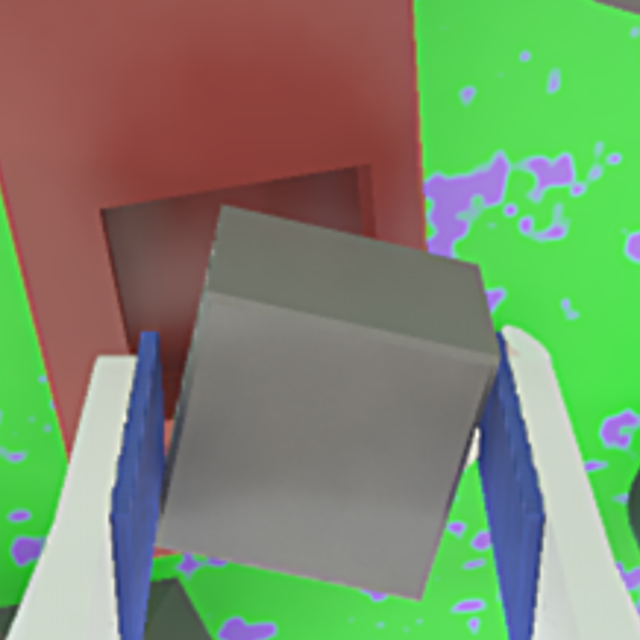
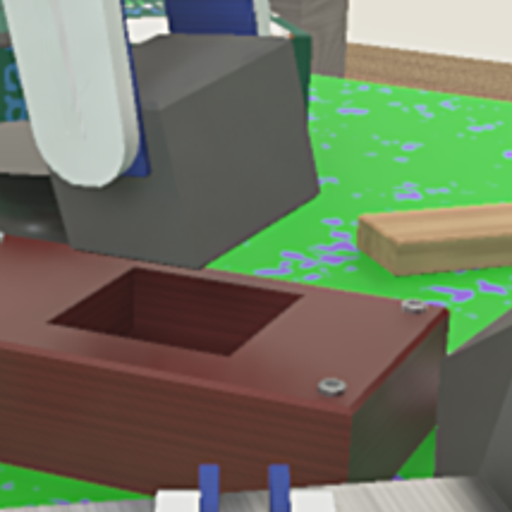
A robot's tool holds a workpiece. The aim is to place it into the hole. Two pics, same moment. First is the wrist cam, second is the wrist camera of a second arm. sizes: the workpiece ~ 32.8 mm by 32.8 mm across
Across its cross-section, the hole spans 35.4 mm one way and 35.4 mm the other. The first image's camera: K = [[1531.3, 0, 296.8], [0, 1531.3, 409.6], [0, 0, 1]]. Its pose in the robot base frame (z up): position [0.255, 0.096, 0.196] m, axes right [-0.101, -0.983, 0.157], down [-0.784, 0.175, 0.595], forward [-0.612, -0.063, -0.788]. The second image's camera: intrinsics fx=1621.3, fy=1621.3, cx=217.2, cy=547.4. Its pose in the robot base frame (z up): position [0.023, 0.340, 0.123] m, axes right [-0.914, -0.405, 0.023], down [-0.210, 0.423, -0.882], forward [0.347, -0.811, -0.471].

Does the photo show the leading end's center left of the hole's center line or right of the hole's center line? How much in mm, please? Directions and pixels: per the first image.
right, 7.1 mm

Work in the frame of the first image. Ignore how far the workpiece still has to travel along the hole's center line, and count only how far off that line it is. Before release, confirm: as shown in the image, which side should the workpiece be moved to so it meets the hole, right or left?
Left

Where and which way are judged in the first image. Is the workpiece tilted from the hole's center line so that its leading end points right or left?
right

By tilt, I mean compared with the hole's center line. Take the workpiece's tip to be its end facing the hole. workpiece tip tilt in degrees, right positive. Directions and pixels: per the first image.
7.6

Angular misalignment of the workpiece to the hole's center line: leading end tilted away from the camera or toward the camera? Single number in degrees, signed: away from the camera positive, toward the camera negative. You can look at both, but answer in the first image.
12.2

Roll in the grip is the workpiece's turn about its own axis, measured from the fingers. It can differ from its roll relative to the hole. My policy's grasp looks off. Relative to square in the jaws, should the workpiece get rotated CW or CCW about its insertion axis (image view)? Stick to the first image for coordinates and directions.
CCW

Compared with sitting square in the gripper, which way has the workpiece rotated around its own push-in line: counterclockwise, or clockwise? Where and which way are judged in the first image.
It has rotated clockwise, by 13.2 degrees.

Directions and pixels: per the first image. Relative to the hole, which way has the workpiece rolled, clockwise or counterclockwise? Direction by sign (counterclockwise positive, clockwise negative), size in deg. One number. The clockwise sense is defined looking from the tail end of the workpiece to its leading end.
-19.8

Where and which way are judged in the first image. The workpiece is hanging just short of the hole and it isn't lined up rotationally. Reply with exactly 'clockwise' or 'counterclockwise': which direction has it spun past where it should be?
clockwise
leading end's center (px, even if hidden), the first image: (320, 348)
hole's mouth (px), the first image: (251, 300)
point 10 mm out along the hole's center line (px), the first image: (262, 341)
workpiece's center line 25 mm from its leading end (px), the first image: (318, 439)
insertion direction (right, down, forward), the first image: [-0.16, -0.60, 0.79]
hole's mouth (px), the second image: (178, 308)
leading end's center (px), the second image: (196, 225)
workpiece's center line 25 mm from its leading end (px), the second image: (164, 90)
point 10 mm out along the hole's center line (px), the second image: (179, 255)
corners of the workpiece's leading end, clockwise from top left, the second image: (79, 251), (194, 185), (315, 198), (198, 270)
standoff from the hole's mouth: 13.6 mm
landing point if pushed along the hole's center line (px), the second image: (195, 297)
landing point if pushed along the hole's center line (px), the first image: (303, 292)
